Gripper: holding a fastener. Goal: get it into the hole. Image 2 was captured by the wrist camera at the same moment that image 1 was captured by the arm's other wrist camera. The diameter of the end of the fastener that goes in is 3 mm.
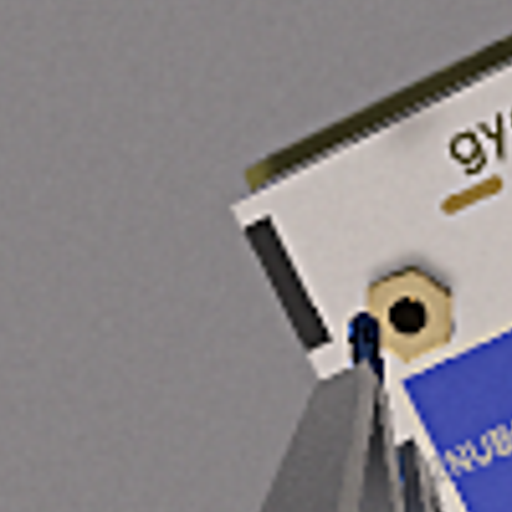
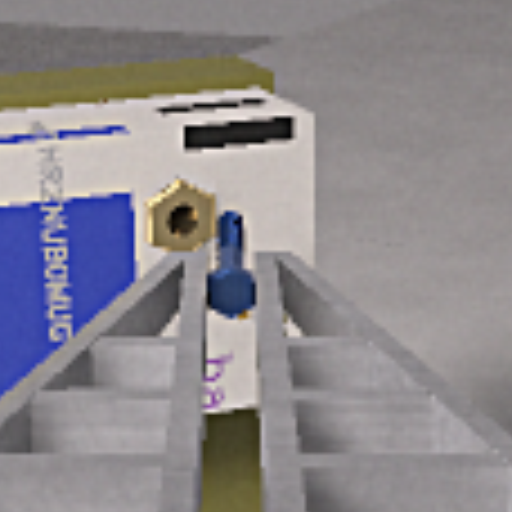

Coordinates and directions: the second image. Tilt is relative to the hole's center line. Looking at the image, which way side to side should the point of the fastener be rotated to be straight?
Left
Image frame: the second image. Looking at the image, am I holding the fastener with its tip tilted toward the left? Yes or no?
No
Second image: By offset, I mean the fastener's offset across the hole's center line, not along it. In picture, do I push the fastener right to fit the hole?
No
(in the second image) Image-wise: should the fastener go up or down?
Down
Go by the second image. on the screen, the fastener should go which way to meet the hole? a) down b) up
a
